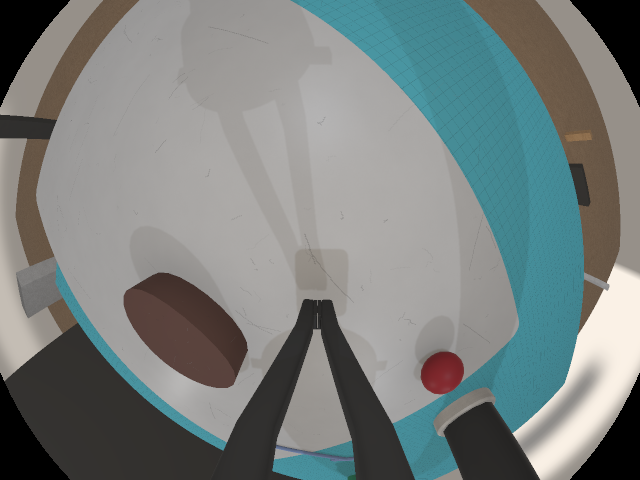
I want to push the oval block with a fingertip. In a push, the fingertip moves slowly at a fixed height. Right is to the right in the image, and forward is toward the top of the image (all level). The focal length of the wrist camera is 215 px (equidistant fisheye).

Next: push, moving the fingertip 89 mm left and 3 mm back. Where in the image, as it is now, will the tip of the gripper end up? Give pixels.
(190, 302)

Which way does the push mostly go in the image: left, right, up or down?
left

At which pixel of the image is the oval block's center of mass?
(183, 331)

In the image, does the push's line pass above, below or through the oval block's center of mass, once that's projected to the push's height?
Above it

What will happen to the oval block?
It slides, and turns counterclockwise by about 20° (seen from above).

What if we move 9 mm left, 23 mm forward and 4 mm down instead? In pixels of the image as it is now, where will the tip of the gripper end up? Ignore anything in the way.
(302, 268)
